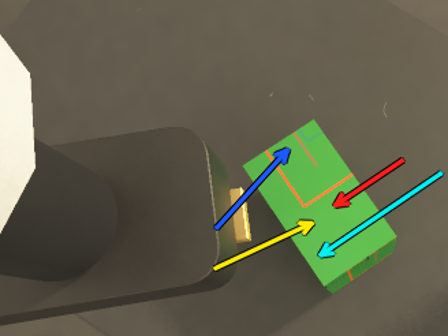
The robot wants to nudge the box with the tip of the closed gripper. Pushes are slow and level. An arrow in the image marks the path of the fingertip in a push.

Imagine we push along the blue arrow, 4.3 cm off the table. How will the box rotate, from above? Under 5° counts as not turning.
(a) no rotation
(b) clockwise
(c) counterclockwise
b
